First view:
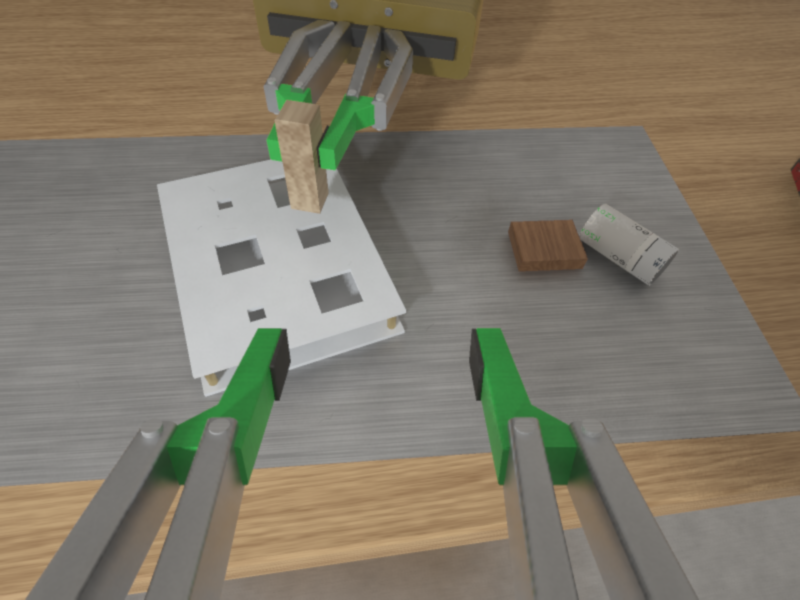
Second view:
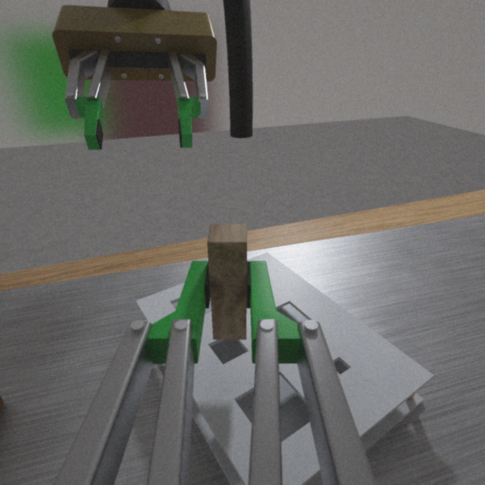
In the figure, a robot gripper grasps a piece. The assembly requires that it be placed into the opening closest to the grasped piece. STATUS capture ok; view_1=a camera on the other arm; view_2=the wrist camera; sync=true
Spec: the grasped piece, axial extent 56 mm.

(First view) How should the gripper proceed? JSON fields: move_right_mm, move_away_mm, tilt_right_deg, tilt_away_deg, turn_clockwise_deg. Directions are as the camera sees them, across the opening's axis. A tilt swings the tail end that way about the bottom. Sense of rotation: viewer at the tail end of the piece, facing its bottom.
{"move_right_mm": -0.7, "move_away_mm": -5.9, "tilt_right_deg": 0, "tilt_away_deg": 0, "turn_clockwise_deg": -33}
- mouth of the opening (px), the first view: (313, 235)
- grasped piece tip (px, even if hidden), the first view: (310, 201)
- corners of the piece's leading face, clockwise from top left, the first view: (301, 189), (327, 194), (319, 213), (292, 208)
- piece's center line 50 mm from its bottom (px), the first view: (298, 122)
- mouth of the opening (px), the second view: (228, 347)
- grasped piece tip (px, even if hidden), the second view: (230, 328)
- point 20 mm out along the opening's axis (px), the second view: (227, 320)
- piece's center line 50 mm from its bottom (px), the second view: (228, 243)
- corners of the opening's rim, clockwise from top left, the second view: (207, 344), (233, 332), (249, 350), (223, 364)
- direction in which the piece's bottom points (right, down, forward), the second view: [0.00, 0.86, 0.51]
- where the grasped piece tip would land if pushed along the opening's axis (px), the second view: (231, 355)
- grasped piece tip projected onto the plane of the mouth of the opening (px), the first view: (314, 227)
